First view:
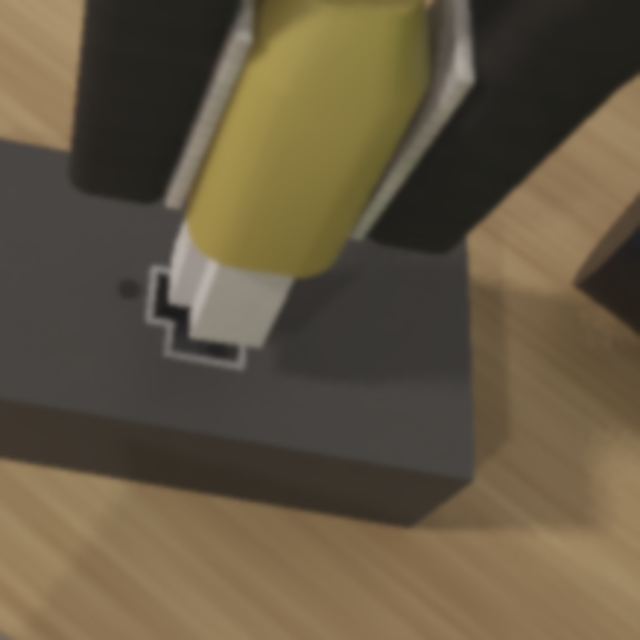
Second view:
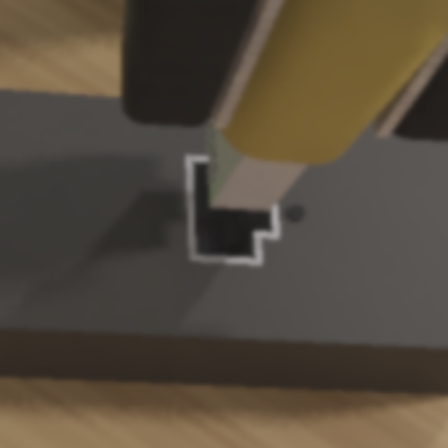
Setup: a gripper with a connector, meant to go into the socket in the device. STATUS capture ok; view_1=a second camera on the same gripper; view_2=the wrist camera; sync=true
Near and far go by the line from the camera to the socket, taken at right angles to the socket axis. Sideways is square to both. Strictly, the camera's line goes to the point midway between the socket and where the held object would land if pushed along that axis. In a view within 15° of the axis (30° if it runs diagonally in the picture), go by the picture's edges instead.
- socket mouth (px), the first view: (209,304)
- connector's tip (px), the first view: (227,290)
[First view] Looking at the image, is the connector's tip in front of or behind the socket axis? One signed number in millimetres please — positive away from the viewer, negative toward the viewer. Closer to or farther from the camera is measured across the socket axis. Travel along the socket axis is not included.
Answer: -2
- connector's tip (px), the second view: (236,159)
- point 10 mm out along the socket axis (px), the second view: (244,168)
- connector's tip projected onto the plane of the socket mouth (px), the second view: (221,191)
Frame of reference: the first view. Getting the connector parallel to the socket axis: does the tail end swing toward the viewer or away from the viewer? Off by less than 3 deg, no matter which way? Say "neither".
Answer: neither
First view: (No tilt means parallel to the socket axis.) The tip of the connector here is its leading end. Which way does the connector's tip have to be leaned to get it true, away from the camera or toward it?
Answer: Away
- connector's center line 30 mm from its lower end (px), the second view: (336,12)
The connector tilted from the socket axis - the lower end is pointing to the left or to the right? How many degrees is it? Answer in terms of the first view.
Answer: right, 4 deg
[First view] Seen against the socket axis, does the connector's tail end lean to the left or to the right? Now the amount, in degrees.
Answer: left, 4 deg
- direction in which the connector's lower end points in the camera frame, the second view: [-0.19, 0.42, 0.89]
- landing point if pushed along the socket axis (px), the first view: (208,324)
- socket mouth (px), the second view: (223,209)
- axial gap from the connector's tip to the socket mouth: 8 mm
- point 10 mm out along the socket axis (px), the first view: (233,258)
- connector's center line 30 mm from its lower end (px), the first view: (308,91)
